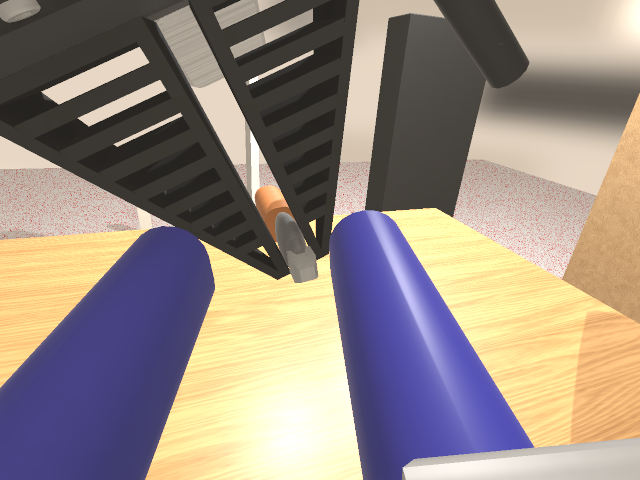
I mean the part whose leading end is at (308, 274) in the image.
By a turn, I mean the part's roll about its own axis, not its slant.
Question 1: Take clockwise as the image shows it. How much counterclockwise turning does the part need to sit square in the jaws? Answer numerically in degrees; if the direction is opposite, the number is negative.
16
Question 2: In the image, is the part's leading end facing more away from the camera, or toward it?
toward
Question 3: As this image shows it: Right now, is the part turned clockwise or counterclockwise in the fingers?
clockwise
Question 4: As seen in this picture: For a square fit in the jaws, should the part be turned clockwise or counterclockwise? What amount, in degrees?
counterclockwise, 16°
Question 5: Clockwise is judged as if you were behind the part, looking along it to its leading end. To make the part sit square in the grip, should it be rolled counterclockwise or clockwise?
clockwise
